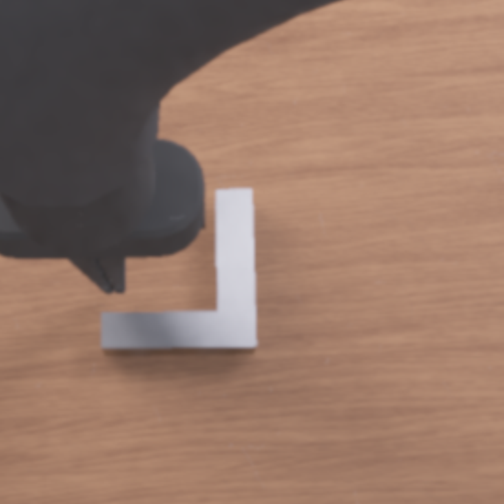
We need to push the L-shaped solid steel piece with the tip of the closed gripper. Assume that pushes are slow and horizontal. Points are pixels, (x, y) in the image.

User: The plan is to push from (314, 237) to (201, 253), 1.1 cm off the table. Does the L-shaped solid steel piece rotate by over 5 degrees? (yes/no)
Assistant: yes
